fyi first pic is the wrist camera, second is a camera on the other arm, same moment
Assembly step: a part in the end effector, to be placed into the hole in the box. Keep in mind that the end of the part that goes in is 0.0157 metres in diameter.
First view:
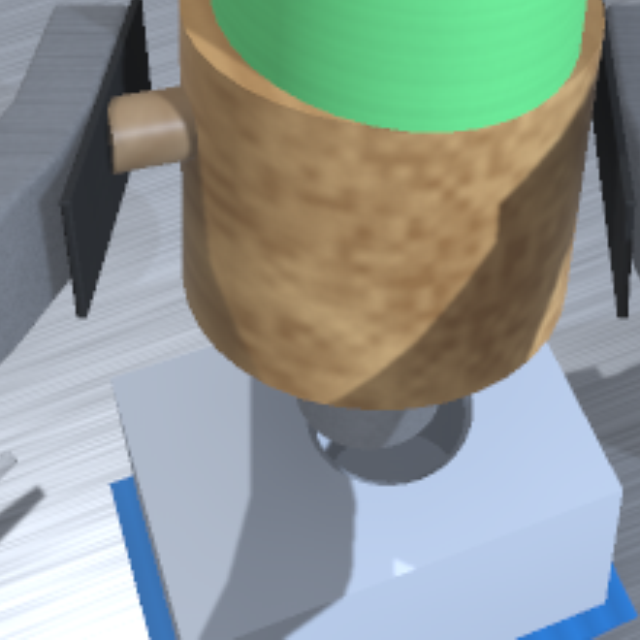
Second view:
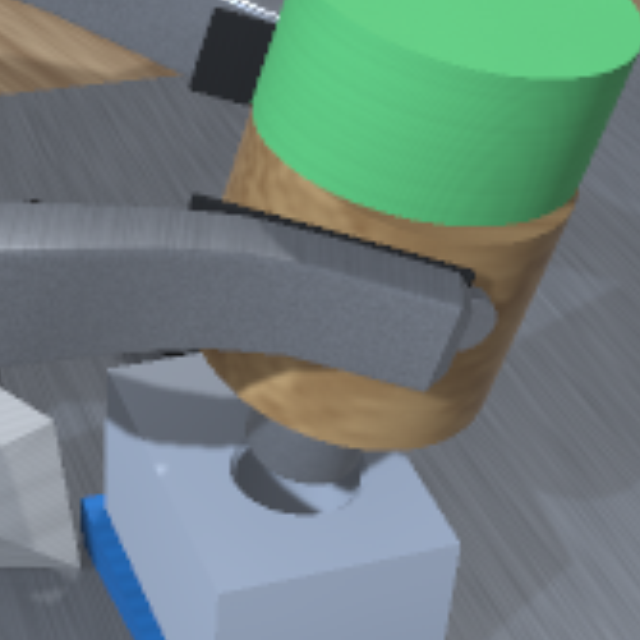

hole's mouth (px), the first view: (389, 407)
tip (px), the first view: (367, 395)
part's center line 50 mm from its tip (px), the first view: (392, 10)
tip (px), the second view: (301, 443)
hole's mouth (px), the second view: (298, 469)
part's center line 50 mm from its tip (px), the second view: (416, 145)
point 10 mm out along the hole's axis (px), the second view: (304, 409)
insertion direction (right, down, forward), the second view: [-0.05, 0.73, 0.68]
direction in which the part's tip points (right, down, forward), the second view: [-0.25, 0.66, 0.71]
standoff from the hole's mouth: 2.4 mm
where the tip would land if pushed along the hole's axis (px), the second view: (299, 457)
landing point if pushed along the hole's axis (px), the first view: (368, 407)
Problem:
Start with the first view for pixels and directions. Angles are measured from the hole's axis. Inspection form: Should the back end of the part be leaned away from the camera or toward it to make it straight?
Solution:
The back end should be leaned 11° toward the camera.
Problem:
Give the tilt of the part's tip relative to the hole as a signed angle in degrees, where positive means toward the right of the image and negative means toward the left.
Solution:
-4°
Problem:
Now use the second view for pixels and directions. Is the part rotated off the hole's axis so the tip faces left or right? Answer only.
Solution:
left
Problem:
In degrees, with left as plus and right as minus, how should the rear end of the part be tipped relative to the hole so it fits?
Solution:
+12°
